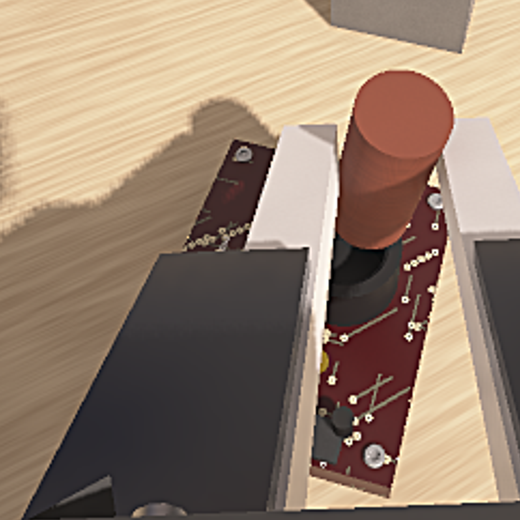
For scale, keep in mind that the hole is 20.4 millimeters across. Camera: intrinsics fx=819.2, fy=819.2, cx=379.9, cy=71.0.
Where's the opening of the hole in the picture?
(345, 244)
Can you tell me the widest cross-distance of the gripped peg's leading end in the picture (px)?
82
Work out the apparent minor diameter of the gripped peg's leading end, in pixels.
75
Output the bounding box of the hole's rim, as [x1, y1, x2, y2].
[305, 209, 385, 280]
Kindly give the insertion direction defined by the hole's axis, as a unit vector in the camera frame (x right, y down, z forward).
[-0.04, 0.65, 0.76]
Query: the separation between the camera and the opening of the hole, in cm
21.3 cm
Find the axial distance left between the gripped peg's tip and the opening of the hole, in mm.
12.4
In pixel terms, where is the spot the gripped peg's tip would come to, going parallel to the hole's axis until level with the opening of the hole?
(367, 235)
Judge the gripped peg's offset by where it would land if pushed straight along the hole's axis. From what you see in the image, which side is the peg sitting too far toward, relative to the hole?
The right
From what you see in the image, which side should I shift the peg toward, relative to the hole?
The left
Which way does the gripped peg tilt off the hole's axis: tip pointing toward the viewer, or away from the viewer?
away
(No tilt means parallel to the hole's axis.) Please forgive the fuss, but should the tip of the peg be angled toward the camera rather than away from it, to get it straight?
Yes
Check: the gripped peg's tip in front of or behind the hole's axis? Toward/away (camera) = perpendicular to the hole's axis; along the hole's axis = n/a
behind
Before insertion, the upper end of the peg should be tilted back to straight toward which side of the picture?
Left
